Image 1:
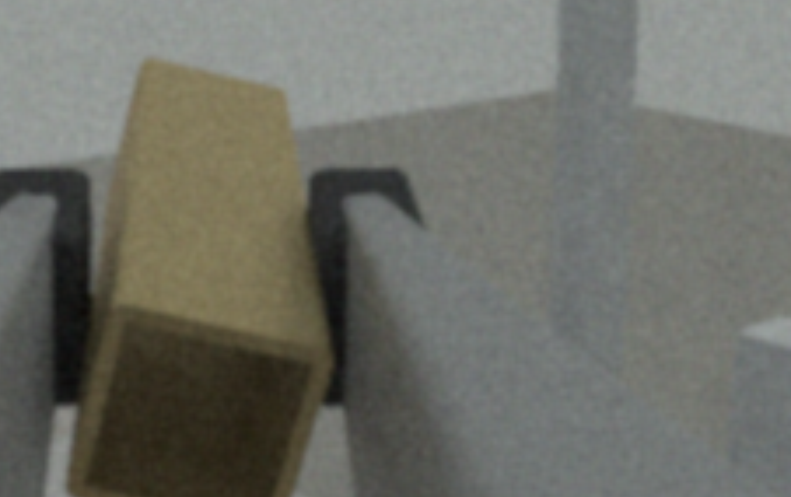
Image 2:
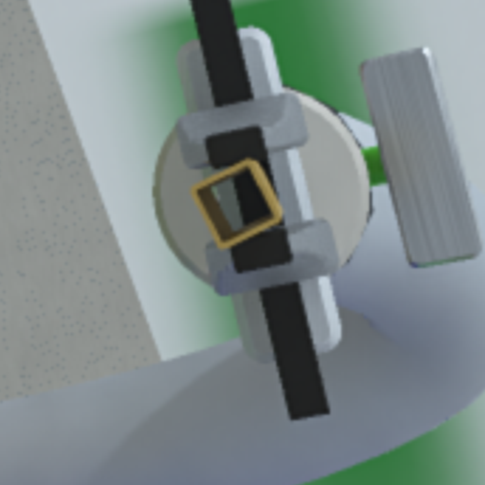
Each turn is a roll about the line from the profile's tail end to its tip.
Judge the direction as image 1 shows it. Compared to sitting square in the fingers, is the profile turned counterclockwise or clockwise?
clockwise
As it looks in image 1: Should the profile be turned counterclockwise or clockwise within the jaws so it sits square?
counterclockwise
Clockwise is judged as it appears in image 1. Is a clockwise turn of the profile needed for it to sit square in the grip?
no
